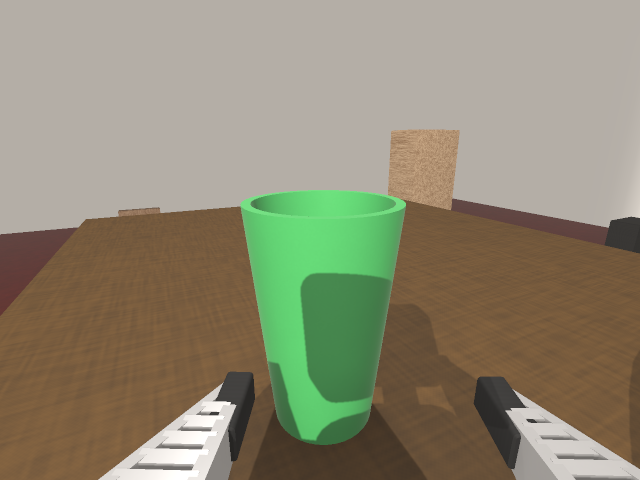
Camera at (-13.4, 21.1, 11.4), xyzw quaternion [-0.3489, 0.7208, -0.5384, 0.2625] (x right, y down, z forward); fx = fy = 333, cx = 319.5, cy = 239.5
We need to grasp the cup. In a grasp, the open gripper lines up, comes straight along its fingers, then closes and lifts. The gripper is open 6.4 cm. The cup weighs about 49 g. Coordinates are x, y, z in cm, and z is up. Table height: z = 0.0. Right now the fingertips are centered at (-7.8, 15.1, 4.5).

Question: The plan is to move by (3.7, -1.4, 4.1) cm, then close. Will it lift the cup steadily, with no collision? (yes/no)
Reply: yes

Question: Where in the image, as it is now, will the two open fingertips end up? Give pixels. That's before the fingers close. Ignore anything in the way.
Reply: (233, 220) and (409, 221)

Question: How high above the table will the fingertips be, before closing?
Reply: 8.7 cm

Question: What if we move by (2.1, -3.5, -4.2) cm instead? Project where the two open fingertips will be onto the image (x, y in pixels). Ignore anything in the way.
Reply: (309, 406) and (457, 409)

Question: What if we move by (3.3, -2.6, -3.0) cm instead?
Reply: (276, 375) and (423, 378)

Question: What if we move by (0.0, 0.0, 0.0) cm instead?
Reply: (253, 385) and (473, 389)

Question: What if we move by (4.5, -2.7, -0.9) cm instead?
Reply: (262, 321) and (405, 323)
